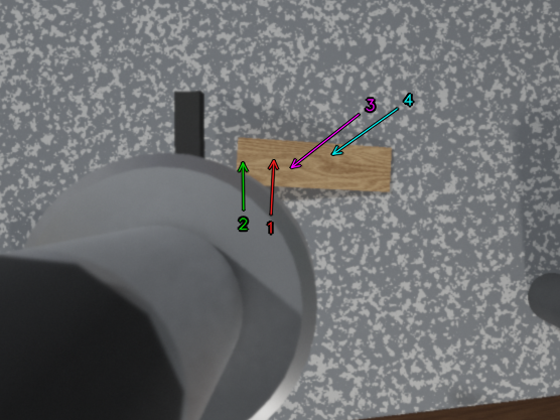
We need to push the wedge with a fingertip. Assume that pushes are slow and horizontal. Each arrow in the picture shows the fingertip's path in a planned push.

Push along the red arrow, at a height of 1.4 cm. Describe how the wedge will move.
It slides, and turns clockwise by about 20° (seen from above).
